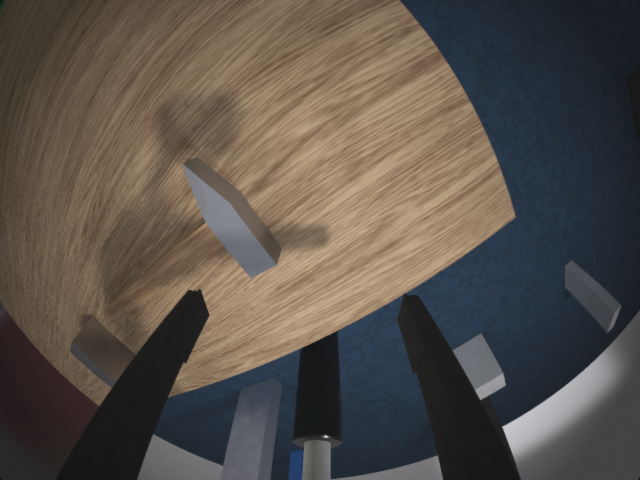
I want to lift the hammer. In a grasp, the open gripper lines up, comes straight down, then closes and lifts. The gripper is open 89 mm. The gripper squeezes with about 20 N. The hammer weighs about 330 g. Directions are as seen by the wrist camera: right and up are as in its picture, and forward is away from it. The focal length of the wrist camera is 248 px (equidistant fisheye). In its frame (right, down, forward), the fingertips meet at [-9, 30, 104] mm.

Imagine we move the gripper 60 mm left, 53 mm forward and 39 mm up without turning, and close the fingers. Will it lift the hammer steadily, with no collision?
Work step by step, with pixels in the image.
Open fingertips: [165, 226] and [282, 225]
Their height above the table: 15 mm
Way in: clear.
The fingers overlap it by 7 mm from their tips.
Width at the pads: 55 mm
Once gripped, the pads press on it about 10° from head-on.
Weight: about 330 g
Center of mass: [218, 234], 12 mm horizontally from the middle of where it's gripped
The pads can hold that.
Answer: Yes
